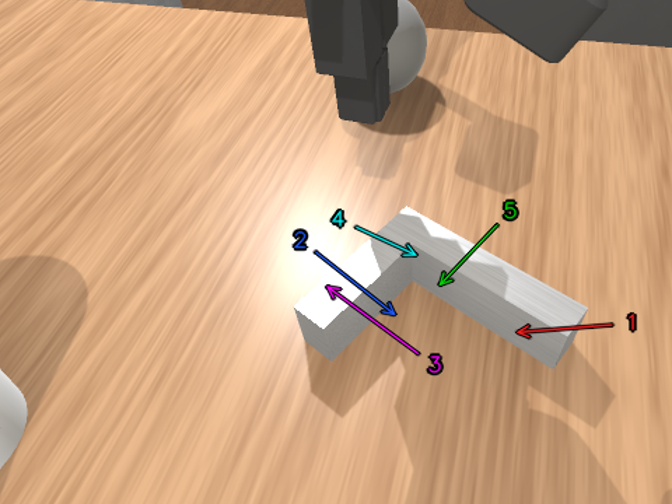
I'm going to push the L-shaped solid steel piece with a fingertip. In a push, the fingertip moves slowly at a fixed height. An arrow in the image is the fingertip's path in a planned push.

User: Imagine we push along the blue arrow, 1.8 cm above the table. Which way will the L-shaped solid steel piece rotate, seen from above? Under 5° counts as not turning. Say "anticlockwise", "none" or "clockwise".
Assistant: anticlockwise
